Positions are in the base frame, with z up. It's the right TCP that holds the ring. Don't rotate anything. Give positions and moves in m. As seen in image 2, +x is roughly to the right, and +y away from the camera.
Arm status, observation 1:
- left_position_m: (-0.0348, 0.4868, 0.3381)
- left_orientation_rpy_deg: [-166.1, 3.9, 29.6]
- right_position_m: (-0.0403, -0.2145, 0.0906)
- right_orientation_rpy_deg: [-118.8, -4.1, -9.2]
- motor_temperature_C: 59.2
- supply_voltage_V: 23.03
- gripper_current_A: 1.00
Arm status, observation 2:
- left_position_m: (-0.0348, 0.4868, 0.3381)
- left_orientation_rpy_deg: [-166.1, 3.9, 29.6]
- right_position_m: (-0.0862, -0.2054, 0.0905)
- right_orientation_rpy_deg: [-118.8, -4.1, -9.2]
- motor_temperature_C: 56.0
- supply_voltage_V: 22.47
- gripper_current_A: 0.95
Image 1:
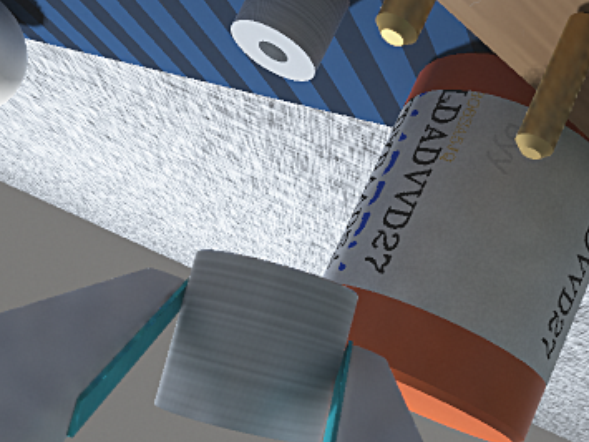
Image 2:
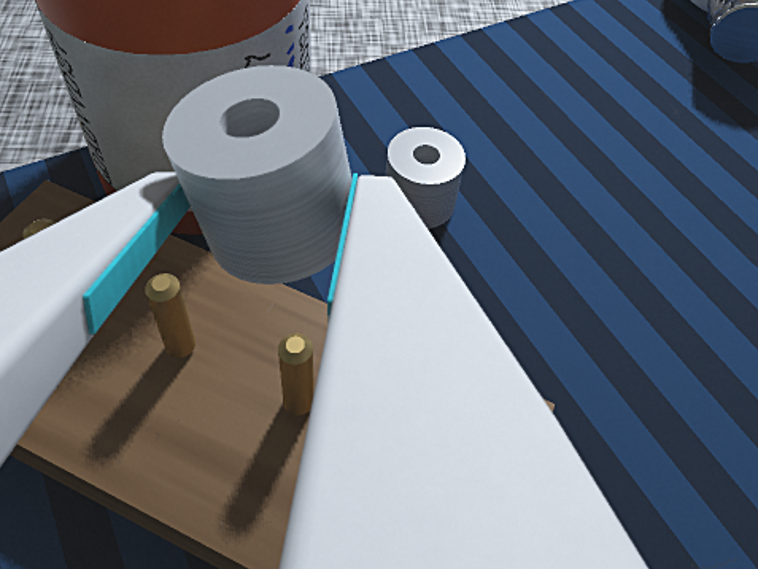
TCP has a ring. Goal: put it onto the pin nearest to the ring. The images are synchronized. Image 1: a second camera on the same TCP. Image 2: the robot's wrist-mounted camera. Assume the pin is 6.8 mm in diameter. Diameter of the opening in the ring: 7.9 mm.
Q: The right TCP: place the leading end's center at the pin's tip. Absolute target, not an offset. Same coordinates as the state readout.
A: (-0.0857, -0.2044, 0.0511)
